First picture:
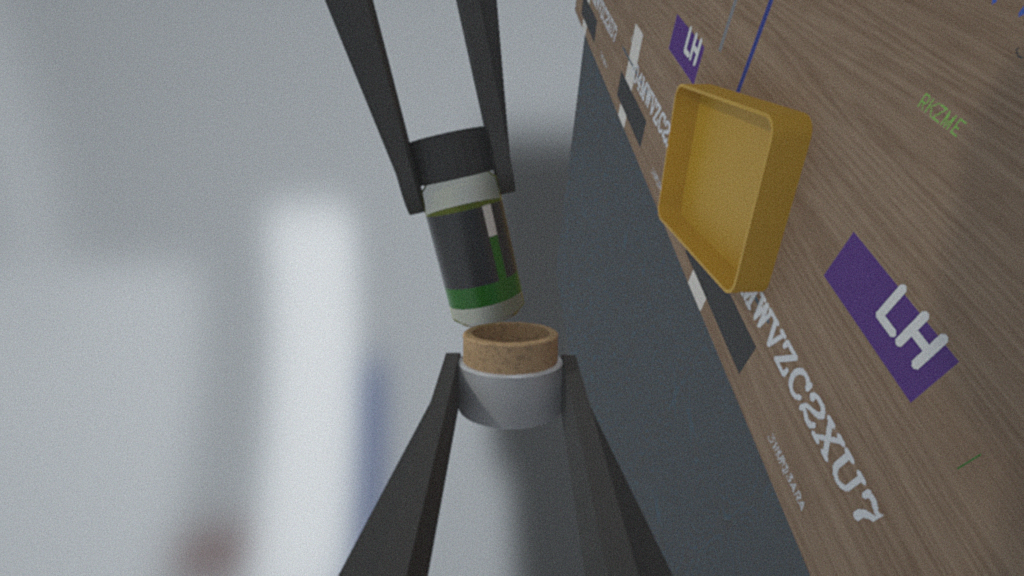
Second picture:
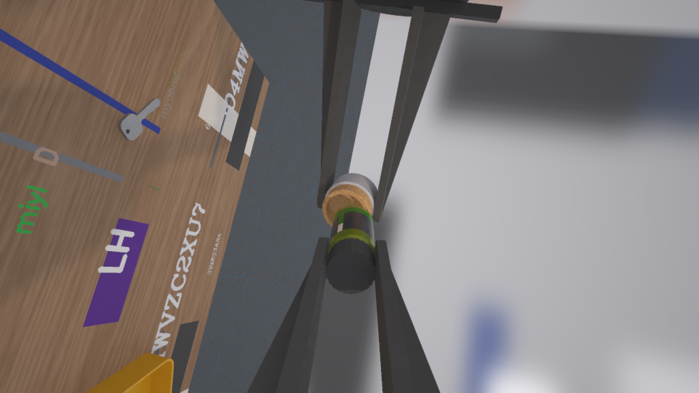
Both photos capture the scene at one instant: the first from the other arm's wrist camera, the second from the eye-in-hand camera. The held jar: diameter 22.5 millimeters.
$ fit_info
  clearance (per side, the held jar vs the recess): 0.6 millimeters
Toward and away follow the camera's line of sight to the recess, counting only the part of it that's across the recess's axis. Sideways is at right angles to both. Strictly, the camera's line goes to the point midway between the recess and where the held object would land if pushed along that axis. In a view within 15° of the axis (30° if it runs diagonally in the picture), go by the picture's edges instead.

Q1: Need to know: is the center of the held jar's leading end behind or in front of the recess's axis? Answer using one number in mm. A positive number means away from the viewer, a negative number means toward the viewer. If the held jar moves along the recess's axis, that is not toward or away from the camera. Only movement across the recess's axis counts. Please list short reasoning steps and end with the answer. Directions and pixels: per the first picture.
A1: The first picture: leading end at (489, 315), recess at (510, 332)
The second picture: leading end at (353, 221), recess at (345, 212)
Let g be the gap along the axis, d the offset away from the first picture's camera, and s the offset to the right in the first picture
s ≈ -6.3 mm
In the first picture it looks 5.1 mm out along the axis: 0.97 g + 0.24 d + 0.01 s = 5.1
In the second picture it looks 2.1 mm out along the axis: 0.52 g + 0.79 d + 0.32 s = 2.1
Solving: g = 4.8 mm, d = 2.0 mm
Final answer: 2.0

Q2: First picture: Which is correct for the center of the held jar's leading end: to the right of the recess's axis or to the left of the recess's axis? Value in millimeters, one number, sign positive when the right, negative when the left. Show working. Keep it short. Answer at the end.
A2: Leading end at (489, 315), recess at (510, 332)
Gap along the axis ≈ 4.8 mm
Pushed straight in, it lands at (489, 330)
Its miss has a component of 20.6 px to the left
Scale that way ≈ 3.28 px/mm
Offset = 20.6 / 3.28 = 6.3 mm
Final answer: -6.3

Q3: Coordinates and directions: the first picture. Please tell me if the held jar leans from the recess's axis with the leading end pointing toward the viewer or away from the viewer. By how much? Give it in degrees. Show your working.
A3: If it were straight, the held jar would be seen about 78° from end-on
It's seen about 72° from end-on
Its rear end leans 78 - 72 = 6° toward the viewer, so its leading end points away from the viewer
Final answer: 6° away

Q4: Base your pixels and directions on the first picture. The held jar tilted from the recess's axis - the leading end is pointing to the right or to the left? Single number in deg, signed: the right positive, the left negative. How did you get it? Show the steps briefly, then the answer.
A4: Leading end at (489, 315)
50 mm back along its center line: (450, 149)
If it were straight, that would be at (489, 146)
The difference has a component of 38.3 px to the left
At about 3.52 px/mm, that's 38.3 / 3.52 = 10.9 mm
Its rear end leans asin(10.9 / 50) = 13° that way, so its leading end points to the right
Final answer: 13
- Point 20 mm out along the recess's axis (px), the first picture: (510, 266)
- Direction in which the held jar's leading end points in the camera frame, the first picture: [0.21, 0.94, 0.26]
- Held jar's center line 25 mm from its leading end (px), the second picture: (352, 241)
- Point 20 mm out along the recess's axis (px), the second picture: (335, 228)
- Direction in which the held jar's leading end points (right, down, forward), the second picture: [0.03, -0.34, 0.94]
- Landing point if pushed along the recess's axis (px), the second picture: (355, 217)

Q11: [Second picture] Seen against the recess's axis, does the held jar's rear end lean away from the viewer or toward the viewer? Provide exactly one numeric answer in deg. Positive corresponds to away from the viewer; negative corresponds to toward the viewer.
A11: -10
